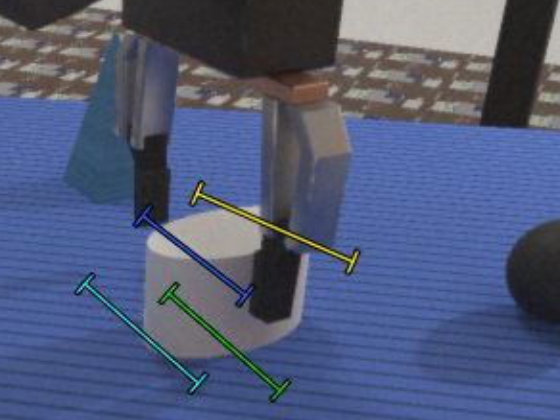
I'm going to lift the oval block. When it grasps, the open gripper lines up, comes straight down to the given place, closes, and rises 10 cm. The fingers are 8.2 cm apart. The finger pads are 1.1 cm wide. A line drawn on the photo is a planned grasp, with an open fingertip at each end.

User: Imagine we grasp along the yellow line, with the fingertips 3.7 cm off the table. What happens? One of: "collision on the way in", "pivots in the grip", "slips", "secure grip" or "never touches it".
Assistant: secure grip
